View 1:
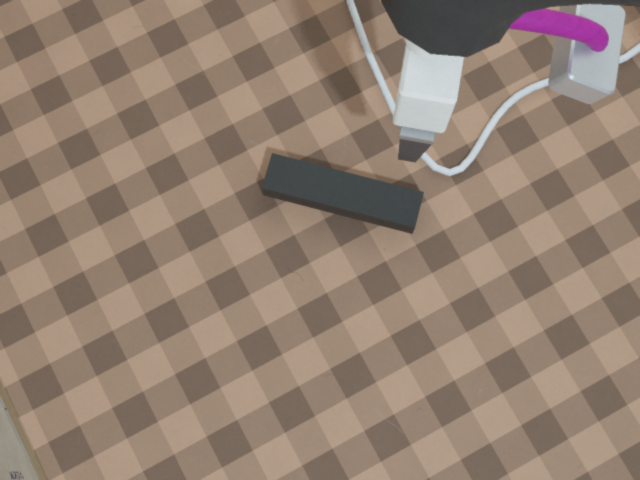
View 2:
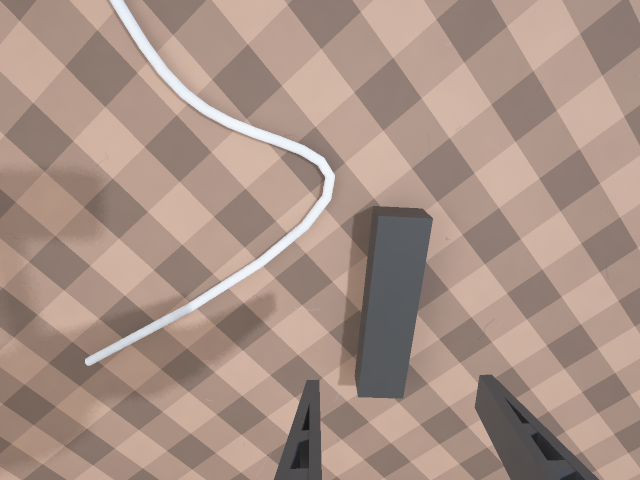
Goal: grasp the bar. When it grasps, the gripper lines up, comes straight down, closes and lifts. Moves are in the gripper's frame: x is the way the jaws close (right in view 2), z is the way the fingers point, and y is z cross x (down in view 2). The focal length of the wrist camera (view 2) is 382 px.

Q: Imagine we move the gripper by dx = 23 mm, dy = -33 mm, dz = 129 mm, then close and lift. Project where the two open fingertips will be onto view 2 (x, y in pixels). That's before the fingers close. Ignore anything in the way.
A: [352, 195] and [434, 193]

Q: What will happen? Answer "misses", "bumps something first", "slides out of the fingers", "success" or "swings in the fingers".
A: misses

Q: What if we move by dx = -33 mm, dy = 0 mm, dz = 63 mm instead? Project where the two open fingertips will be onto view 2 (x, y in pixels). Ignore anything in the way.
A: [246, 300] and [352, 297]

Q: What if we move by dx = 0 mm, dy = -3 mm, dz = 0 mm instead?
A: [319, 389] and [477, 384]

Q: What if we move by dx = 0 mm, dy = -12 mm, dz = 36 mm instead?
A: [317, 304] and [443, 301]
